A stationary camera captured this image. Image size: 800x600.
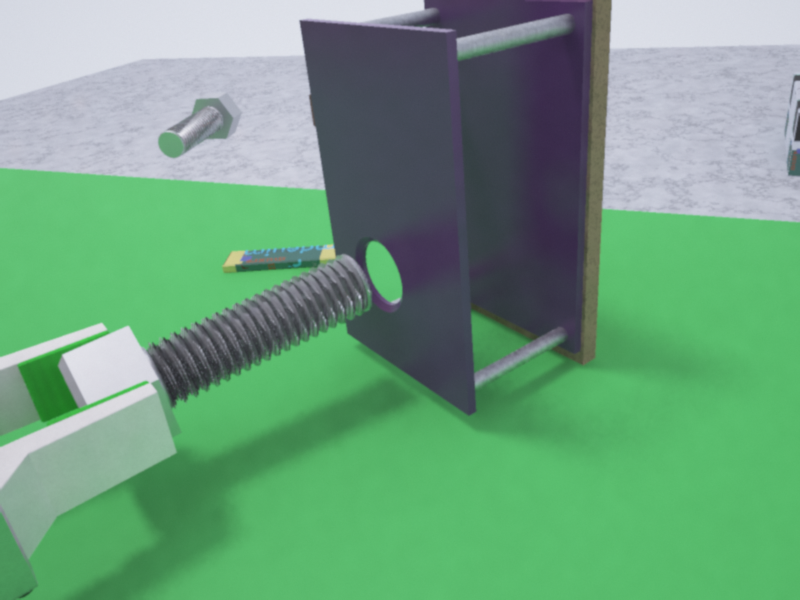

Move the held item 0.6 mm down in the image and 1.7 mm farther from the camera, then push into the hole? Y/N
No. That move goes the wrong way. Swing the held item's tail end 3° up in the image and 5° closer to the camera, pivoting on its tip. Shift the held item 0.6 mm down in the image and 1.7 mm closer to the camera. Then slide it straight in.

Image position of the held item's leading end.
[356, 282]

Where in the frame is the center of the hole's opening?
[377, 275]

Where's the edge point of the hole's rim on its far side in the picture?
[363, 281]

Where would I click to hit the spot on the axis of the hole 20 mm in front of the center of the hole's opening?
[324, 297]

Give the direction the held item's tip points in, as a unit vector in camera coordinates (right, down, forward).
[0.81, -0.41, 0.41]

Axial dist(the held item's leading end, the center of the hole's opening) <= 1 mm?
no

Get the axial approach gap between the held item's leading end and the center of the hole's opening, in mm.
7.2

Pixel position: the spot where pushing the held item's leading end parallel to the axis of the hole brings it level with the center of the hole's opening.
[374, 274]

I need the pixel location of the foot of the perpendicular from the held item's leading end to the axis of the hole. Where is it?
[359, 282]
